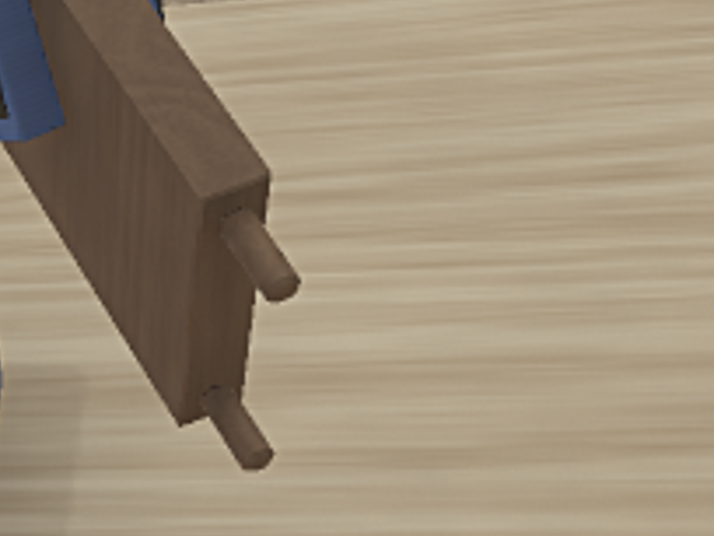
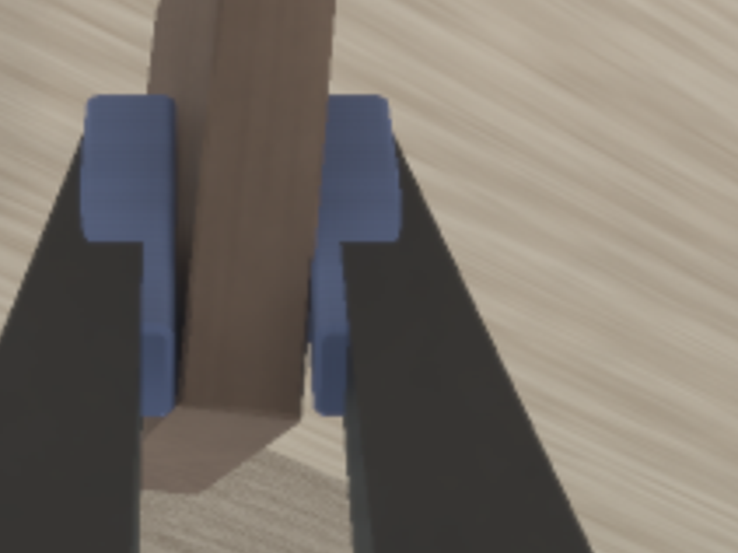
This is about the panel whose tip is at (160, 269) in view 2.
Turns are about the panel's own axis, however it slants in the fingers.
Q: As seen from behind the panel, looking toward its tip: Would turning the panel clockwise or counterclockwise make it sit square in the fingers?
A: Counterclockwise
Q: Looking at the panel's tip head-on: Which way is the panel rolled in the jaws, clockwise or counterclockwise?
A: Counterclockwise
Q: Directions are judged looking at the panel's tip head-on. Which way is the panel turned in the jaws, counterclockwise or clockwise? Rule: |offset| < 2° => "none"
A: Counterclockwise
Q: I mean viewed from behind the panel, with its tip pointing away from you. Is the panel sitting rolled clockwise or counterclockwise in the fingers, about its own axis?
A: Clockwise
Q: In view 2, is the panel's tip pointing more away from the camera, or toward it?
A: Away
